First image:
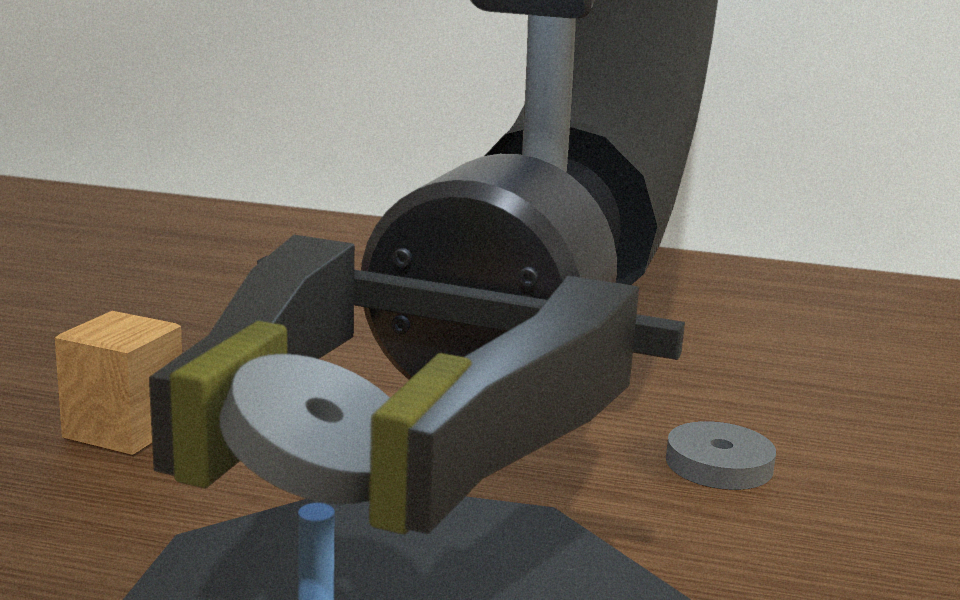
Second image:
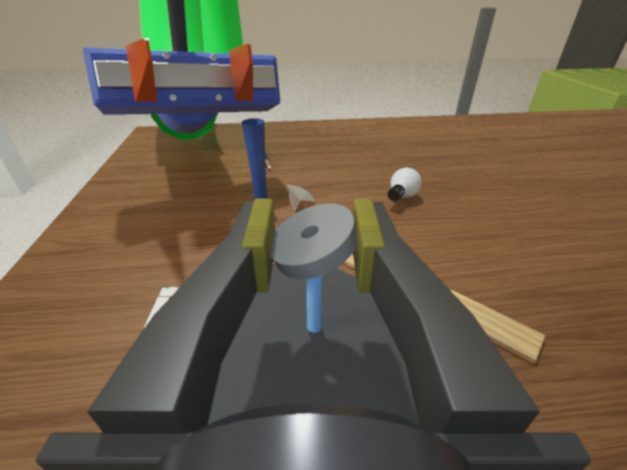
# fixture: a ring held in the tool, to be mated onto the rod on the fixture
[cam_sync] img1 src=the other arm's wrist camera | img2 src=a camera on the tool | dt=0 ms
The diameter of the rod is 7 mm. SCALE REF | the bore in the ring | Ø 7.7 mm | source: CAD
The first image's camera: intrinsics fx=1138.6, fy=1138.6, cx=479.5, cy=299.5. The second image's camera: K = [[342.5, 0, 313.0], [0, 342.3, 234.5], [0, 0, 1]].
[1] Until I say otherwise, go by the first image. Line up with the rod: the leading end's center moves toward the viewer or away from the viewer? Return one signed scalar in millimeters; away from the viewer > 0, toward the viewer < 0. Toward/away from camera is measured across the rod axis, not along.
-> 0.1
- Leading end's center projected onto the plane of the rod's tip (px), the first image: (310, 512)
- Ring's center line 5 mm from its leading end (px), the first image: (319, 422)
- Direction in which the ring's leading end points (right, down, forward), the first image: [-0.40, 0.83, 0.39]
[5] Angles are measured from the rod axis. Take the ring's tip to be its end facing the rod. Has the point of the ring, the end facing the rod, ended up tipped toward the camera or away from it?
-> Away from it
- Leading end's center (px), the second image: (317, 246)
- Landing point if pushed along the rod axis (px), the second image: (316, 273)
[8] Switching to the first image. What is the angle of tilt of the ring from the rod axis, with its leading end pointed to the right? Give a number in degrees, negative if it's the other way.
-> -19.6
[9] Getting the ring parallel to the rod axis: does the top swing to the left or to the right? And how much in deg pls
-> Left, 19.6°
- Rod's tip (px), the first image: (316, 511)
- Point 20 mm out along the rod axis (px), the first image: (317, 419)
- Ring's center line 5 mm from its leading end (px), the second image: (312, 237)
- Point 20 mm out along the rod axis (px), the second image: (314, 237)
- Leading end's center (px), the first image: (310, 442)
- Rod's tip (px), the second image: (314, 274)
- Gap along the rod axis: 15.2 mm
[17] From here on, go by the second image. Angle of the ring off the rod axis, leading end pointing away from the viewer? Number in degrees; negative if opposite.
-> 1.2
